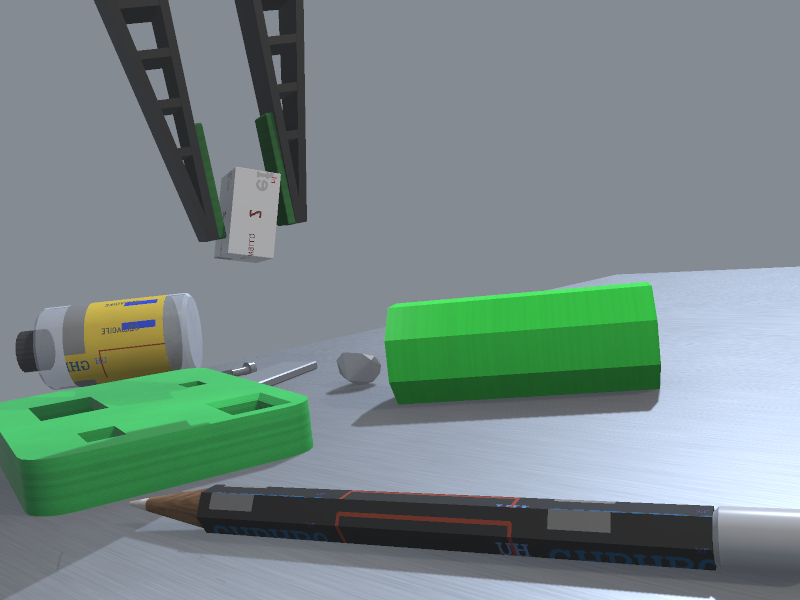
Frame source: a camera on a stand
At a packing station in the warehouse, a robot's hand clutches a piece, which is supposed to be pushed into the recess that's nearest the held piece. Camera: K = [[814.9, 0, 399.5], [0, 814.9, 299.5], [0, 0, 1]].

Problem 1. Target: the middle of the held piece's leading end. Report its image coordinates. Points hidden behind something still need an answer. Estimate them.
(242, 258)
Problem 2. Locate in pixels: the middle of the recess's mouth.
(247, 403)
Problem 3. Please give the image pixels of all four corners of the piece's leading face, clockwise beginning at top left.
(214, 258), (227, 253), (273, 258), (256, 263)
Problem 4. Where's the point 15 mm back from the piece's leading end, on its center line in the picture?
(247, 210)
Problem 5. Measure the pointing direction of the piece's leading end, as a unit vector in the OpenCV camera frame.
[-0.08, 1.00, -0.06]
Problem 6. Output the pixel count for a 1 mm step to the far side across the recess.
0.6
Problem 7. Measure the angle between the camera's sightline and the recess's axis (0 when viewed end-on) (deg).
79
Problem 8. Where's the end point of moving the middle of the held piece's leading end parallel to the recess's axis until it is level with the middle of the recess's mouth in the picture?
(260, 400)
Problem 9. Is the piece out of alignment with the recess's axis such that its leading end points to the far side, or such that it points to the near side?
Near side
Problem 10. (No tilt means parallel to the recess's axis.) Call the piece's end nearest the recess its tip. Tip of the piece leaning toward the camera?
Yes
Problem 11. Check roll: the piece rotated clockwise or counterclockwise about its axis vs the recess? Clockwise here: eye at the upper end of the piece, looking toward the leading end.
Clockwise
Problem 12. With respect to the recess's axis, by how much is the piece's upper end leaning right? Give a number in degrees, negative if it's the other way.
12
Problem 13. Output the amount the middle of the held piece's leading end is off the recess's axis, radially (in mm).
4.5
